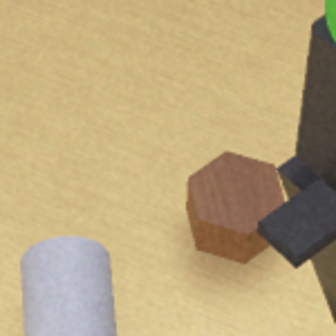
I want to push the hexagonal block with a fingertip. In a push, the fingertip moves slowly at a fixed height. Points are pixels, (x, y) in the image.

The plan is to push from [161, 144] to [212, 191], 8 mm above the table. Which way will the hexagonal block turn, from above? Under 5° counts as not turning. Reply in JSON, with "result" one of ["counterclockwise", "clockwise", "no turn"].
{"result": "no turn"}
